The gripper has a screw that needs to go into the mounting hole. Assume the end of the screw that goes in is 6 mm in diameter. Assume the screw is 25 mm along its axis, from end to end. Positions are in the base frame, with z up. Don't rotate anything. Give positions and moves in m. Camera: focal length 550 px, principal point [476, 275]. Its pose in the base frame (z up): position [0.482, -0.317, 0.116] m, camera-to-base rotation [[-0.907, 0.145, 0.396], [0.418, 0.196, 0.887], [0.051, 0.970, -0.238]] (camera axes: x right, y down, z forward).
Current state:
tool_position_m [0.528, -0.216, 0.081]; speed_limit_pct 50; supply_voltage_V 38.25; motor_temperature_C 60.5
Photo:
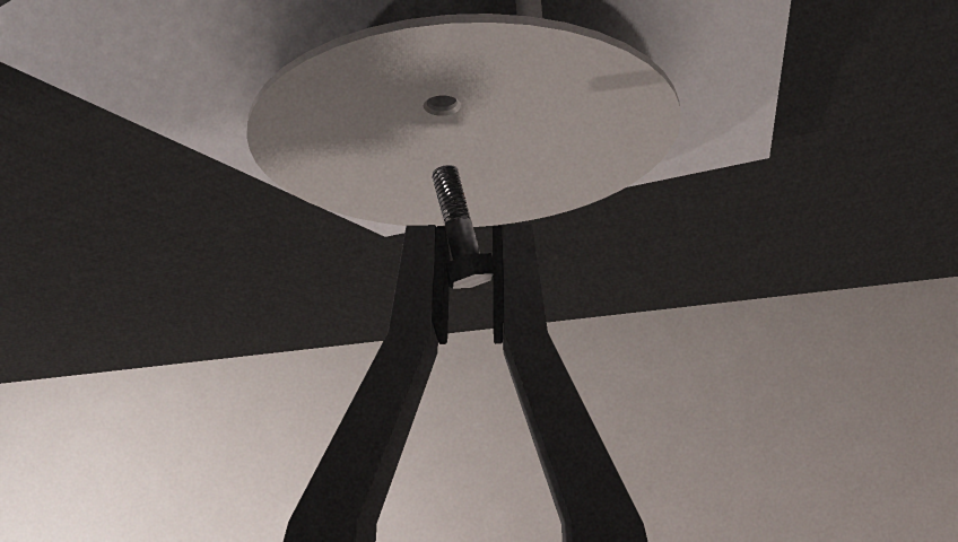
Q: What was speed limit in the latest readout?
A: 50%
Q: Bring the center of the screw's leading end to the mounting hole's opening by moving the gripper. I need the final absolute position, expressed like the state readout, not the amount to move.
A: [0.528, -0.215, 0.065]
